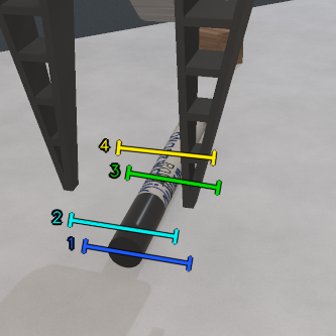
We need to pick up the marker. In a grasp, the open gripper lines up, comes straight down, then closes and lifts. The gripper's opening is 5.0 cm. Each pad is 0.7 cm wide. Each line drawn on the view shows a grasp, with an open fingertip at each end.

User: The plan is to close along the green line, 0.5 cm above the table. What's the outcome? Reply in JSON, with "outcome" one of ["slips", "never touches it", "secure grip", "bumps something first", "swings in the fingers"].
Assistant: {"outcome": "secure grip"}
